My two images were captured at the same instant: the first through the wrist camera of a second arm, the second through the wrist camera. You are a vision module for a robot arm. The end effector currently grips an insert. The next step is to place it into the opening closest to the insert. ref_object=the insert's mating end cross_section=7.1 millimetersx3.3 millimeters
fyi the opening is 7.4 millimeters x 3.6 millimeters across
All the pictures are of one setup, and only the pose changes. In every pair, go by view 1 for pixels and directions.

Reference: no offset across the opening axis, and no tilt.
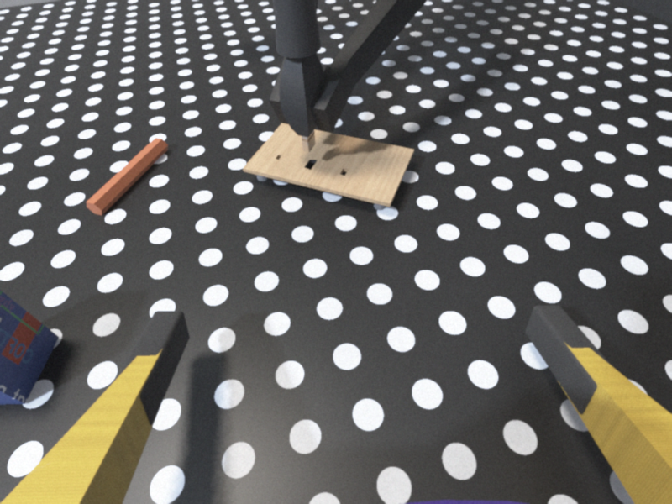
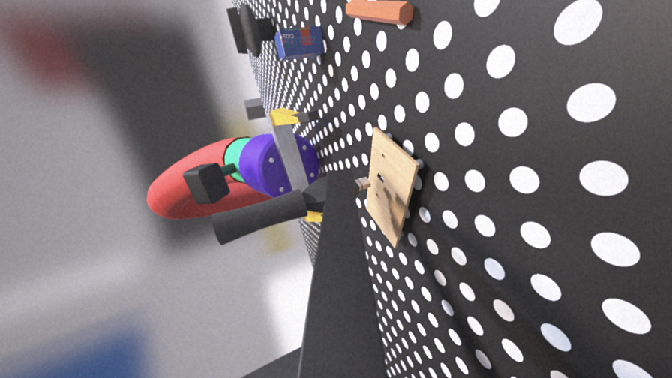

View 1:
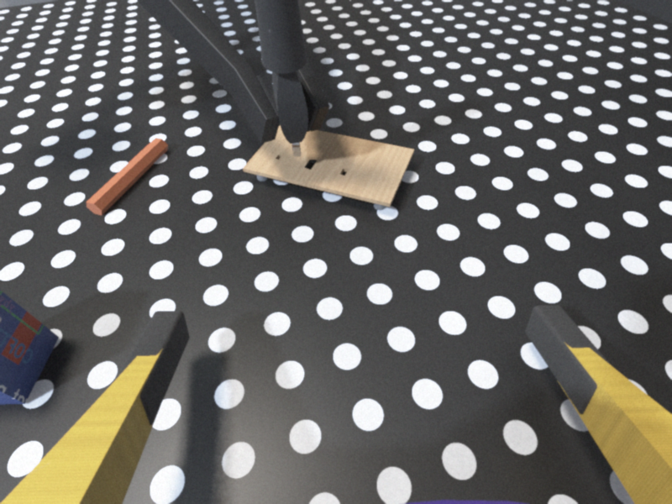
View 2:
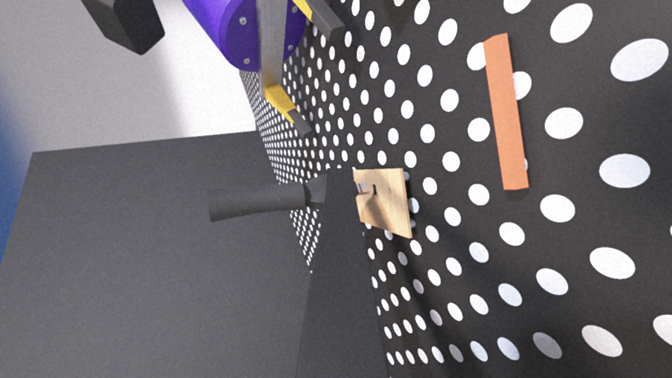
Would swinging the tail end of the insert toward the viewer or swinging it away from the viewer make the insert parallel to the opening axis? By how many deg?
Away, 7.0 deg
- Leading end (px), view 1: [296, 151]
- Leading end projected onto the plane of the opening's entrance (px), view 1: [298, 165]
